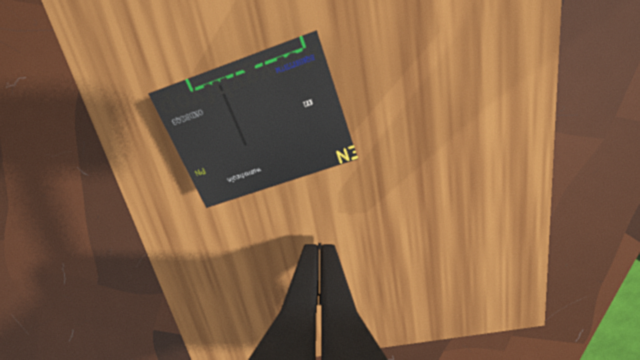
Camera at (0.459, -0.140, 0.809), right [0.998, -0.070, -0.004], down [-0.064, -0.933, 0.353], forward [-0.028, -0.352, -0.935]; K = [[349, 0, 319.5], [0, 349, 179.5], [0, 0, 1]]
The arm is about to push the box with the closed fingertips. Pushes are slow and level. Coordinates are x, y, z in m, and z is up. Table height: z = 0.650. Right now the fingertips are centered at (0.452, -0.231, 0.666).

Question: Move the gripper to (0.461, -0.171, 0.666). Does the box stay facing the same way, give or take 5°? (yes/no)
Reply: no

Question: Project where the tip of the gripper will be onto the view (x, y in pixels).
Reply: (330, 127)

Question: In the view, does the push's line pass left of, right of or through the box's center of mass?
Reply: Right of it

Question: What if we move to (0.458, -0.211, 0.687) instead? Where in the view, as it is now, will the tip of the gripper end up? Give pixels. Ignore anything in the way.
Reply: (332, 240)

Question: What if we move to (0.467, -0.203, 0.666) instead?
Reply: (348, 198)

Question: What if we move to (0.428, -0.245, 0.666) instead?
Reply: (274, 281)

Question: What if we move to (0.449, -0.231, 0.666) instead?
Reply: (314, 254)
